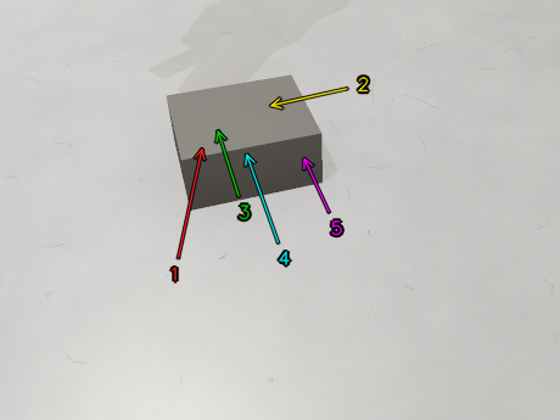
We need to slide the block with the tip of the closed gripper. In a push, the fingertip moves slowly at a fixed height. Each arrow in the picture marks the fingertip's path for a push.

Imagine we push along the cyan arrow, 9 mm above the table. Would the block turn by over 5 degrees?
No
